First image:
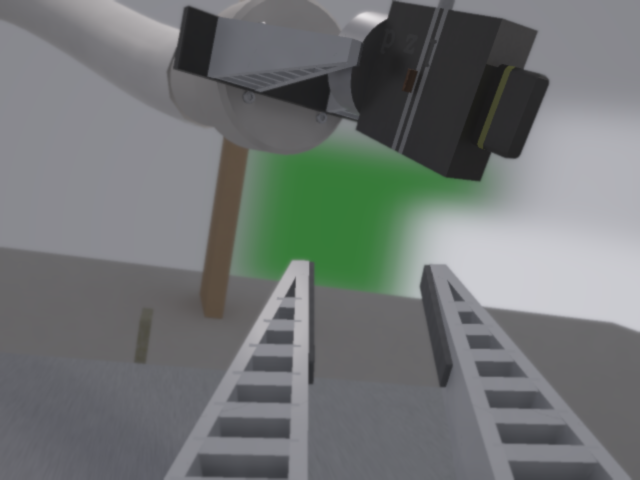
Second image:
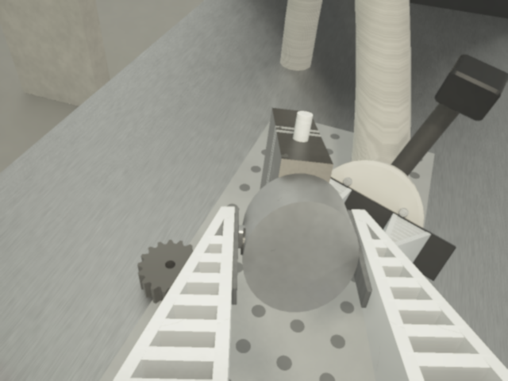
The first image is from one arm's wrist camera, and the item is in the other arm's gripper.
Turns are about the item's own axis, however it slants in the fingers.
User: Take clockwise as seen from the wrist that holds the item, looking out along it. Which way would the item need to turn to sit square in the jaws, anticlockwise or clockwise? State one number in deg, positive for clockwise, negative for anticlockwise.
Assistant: -5.2
